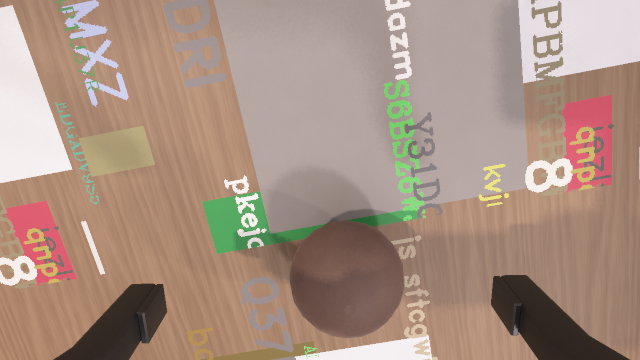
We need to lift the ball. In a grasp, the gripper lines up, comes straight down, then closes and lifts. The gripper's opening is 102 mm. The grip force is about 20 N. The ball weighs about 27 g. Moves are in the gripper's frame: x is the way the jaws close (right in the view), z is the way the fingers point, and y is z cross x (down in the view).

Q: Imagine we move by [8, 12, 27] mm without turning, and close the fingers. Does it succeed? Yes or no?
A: Yes

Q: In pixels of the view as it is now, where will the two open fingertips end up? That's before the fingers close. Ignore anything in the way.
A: [213, 286] and [481, 280]

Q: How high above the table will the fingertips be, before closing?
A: 27 mm
